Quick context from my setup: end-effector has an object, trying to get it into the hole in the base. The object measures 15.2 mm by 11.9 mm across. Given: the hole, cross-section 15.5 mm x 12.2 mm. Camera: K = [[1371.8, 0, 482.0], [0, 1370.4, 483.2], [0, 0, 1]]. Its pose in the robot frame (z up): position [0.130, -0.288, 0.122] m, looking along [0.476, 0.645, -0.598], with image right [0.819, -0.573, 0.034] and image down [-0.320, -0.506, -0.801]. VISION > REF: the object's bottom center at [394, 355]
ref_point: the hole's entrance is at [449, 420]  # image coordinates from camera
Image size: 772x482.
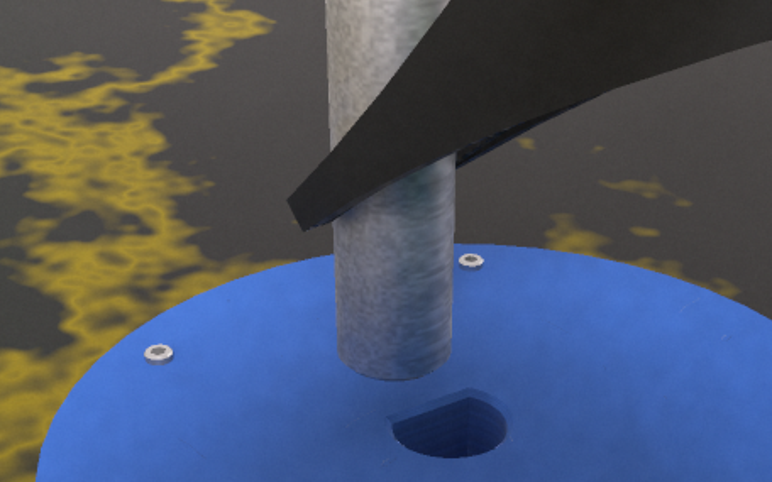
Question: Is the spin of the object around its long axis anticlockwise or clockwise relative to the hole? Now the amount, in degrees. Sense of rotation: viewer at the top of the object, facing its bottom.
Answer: 12° anticlockwise
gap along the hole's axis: 7.2 mm

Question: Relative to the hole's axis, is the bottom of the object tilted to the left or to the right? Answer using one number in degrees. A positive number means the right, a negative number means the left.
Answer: 0

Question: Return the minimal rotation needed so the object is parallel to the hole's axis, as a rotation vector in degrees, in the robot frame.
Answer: [0, 0, 0]

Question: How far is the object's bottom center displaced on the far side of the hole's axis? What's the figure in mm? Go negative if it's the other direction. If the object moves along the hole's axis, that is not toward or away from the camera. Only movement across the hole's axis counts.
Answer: 4.8

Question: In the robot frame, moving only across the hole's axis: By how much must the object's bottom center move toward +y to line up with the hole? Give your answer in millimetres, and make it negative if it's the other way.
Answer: -8.1
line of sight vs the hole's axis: 56°
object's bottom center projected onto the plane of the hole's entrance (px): [394, 400]
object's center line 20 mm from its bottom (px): [393, 217]

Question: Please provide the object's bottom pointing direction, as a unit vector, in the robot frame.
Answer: [0.00, 0.00, -1.00]
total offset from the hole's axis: 8.9 mm
